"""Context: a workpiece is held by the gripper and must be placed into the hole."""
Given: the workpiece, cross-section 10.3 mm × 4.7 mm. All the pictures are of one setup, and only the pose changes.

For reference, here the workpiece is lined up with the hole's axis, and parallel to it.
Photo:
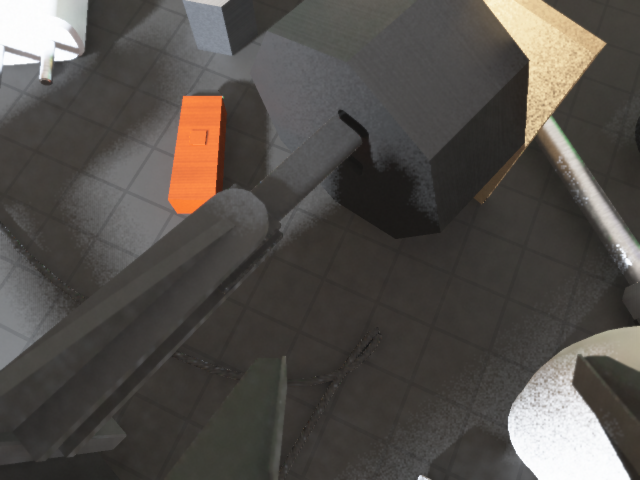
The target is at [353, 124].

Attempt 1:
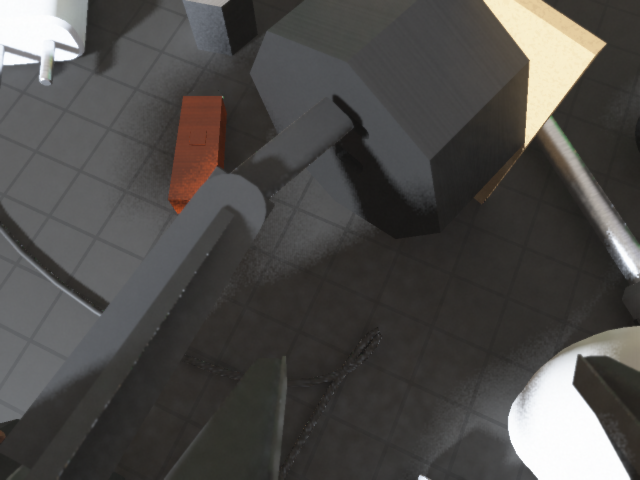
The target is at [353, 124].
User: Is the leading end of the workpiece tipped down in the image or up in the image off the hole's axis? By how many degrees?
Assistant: Down, 3°
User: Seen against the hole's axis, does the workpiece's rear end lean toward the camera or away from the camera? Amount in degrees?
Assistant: 0°
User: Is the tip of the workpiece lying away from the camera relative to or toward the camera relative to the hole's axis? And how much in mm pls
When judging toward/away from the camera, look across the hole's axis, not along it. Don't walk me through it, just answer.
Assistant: Toward, 4 mm
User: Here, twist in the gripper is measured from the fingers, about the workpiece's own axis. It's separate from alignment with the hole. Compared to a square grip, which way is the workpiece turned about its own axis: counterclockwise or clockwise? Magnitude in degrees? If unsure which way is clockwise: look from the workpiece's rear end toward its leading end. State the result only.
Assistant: Counterclockwise, 11°
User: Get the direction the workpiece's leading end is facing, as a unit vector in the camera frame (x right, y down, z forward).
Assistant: [0.72, -0.65, 0.25]

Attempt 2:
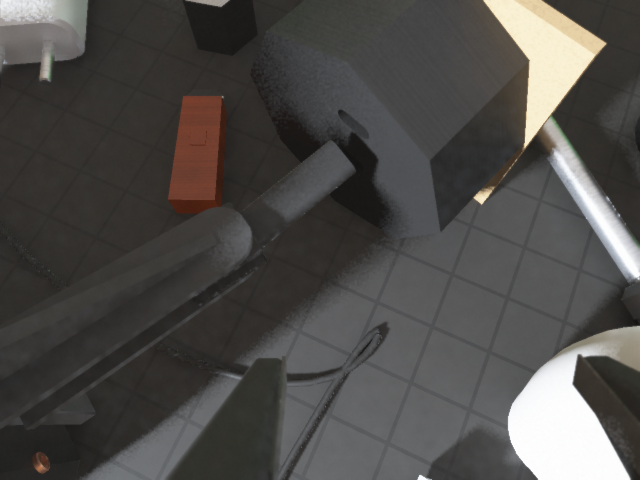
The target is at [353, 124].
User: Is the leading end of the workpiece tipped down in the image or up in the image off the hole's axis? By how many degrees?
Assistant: Down, 4°
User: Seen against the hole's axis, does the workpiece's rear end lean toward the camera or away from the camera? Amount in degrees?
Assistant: Away, 8°
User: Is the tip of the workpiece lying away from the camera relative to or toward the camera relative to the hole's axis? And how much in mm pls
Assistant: Away, 1 mm
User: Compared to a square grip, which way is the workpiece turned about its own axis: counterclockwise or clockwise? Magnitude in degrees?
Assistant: Clockwise, 16°
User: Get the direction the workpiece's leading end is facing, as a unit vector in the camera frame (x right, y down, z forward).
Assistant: [0.77, -0.63, 0.11]

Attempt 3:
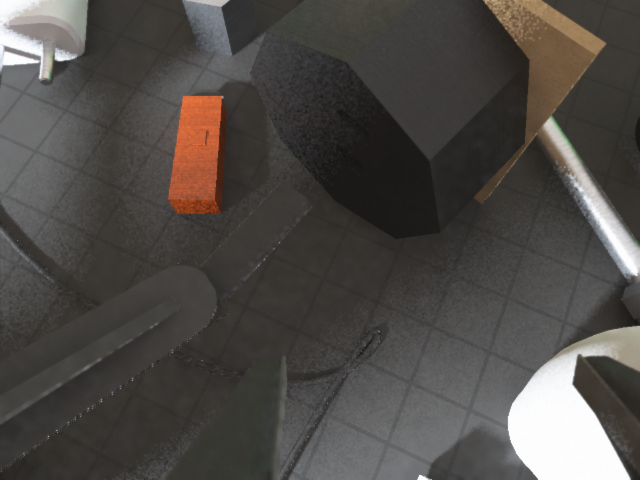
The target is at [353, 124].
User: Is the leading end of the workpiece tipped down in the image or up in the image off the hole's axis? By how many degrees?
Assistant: Up, 4°
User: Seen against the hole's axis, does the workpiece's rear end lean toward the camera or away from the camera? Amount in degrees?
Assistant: Toward, 2°
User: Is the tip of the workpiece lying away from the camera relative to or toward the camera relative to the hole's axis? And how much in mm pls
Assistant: Away, 2 mm
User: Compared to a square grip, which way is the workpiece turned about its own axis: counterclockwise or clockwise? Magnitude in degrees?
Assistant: Counterclockwise, 18°
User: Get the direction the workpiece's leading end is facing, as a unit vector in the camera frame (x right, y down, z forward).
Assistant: [0.64, -0.72, 0.26]

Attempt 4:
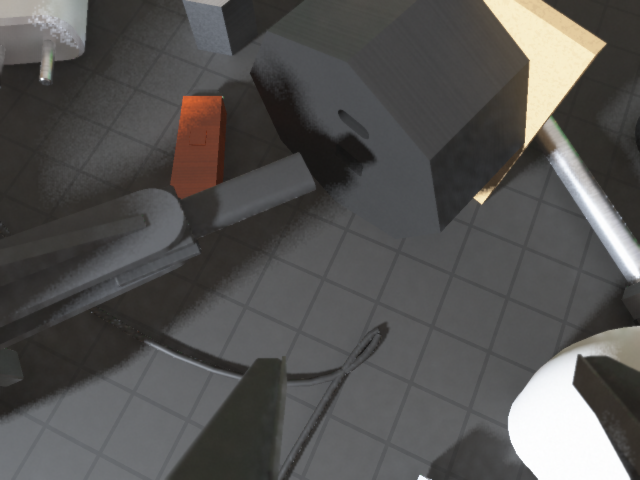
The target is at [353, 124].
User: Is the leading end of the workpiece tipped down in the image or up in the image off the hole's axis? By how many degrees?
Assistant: Down, 20°
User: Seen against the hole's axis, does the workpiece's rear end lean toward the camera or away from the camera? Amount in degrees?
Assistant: Away, 8°
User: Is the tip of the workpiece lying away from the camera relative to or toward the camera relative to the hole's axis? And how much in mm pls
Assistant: Toward, 2 mm
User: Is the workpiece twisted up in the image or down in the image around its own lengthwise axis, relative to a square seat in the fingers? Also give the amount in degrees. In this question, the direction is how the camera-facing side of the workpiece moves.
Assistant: 0°
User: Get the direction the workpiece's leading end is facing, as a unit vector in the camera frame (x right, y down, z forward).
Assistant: [0.91, -0.39, 0.14]

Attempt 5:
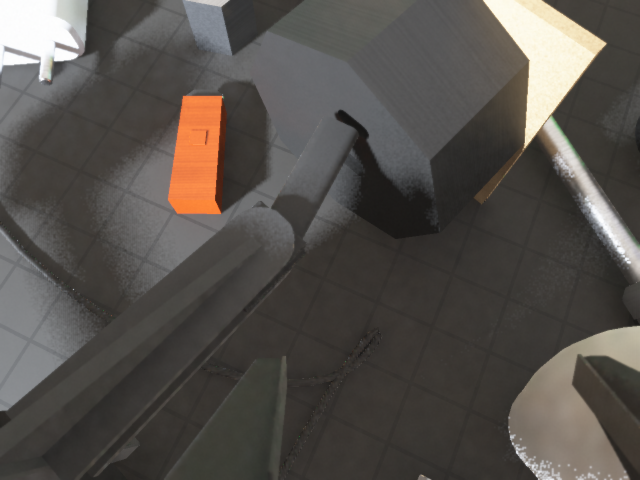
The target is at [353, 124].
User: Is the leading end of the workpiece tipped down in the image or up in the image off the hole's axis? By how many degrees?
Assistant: Up, 16°
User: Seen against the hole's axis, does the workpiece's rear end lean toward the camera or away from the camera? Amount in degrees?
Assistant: Toward, 5°
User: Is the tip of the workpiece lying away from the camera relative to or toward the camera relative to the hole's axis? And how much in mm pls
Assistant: Away, 1 mm
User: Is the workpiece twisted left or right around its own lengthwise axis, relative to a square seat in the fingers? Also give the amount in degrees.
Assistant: 0°
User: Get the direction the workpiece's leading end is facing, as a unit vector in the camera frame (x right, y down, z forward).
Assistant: [0.45, -0.85, 0.28]

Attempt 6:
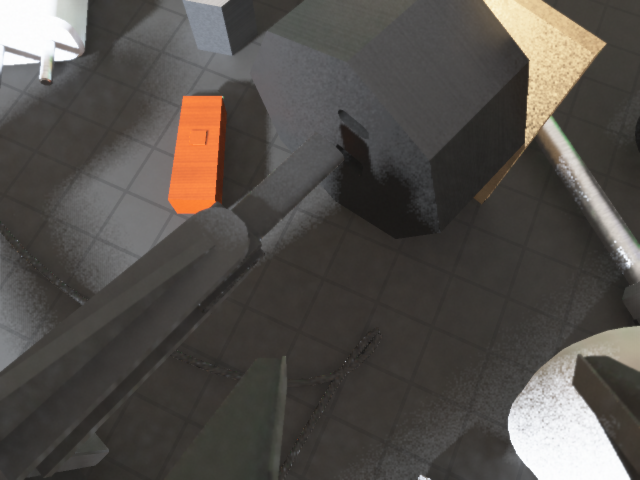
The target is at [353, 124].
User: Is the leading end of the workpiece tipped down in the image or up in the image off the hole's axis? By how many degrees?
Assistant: 0°
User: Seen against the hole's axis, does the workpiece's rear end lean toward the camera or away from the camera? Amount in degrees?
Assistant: Away, 1°
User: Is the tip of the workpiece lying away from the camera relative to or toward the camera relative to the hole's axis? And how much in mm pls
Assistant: Away, 1 mm
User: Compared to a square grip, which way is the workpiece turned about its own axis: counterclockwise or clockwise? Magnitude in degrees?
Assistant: 0°
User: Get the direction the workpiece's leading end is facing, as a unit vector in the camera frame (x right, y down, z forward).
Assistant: [0.69, -0.68, 0.23]

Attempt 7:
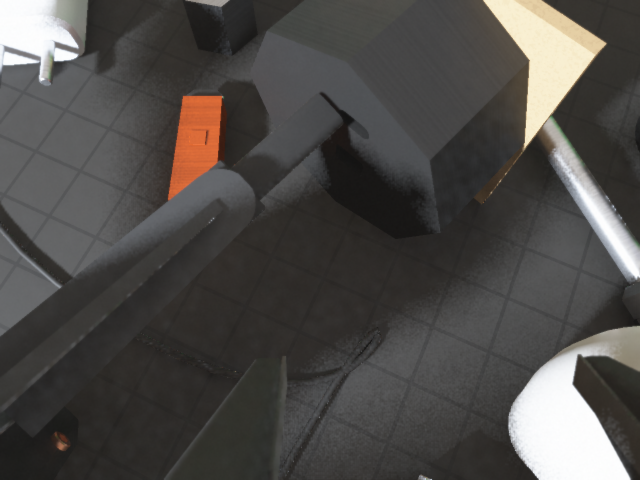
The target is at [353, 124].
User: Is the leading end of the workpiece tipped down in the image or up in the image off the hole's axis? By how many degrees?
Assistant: 0°
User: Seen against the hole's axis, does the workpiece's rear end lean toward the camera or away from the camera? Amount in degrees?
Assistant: 0°
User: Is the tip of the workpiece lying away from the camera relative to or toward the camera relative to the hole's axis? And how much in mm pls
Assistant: Away, 2 mm
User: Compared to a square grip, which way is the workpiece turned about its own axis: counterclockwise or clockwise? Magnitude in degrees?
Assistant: Counterclockwise, 3°
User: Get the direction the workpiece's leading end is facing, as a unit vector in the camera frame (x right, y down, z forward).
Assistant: [0.69, -0.68, 0.24]
